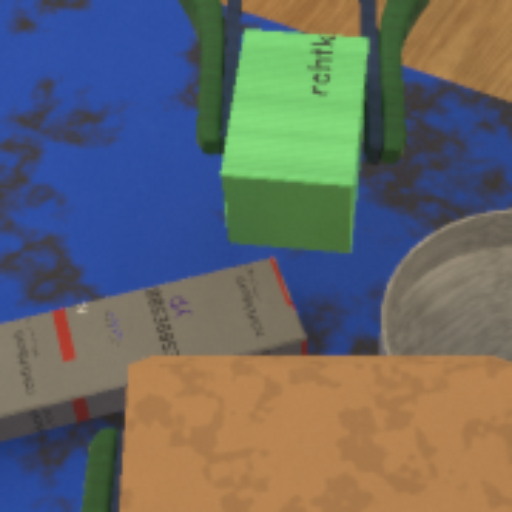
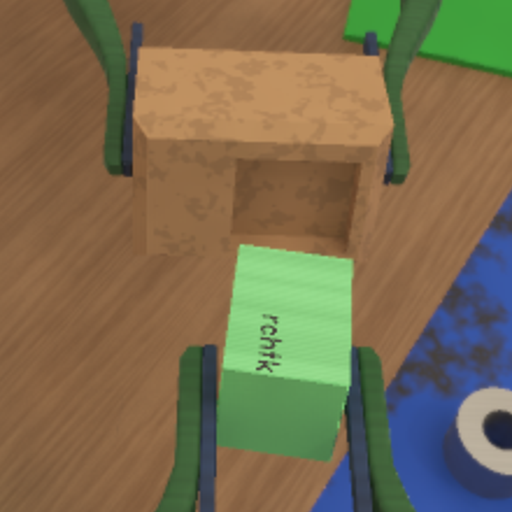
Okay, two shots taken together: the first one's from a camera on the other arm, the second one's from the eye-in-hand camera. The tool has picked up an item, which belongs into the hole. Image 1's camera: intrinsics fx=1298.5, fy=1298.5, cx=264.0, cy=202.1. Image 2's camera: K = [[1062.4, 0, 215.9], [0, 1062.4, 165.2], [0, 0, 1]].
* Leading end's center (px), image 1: [288, 216]
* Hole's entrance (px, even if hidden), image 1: [266, 408]
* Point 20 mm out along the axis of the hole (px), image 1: [266, 261]
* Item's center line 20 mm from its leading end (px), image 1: [304, 88]
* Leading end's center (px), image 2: [288, 290]
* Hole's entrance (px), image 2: [293, 207]
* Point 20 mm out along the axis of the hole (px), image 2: [302, 296]
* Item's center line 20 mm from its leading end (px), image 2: [279, 399]
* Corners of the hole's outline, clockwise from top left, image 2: [236, 158], [362, 162], [346, 253], [229, 249]
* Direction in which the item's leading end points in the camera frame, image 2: [0.11, -0.61, 0.78]
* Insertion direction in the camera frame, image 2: [-0.01, -0.64, 0.77]
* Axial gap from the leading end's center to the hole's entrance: 0.0236 m
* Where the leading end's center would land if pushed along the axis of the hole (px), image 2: [279, 185]
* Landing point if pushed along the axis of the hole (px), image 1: [290, 390]
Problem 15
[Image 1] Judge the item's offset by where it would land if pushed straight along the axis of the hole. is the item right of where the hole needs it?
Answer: yes
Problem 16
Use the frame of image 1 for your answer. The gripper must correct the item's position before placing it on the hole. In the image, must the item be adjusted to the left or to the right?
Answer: To the left
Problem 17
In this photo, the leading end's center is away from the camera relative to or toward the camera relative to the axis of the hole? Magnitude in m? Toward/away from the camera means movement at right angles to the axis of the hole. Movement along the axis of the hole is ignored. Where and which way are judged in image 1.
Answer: Toward, 0.0048 m
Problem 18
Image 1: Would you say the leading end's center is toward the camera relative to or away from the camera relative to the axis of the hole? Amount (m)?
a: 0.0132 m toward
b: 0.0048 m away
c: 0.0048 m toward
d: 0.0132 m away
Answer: c
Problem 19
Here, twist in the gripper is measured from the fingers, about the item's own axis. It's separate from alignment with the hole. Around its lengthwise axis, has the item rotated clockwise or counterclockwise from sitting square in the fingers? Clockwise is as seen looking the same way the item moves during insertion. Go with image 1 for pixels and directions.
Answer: Clockwise
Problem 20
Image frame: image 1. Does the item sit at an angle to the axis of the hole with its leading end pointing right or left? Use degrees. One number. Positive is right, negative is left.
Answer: -7
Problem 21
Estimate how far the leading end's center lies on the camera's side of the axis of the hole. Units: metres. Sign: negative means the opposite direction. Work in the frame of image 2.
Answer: 0.0052
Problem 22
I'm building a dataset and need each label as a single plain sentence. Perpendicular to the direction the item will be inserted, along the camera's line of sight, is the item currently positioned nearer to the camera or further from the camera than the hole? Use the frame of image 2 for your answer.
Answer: It is positioned nearer to the camera.
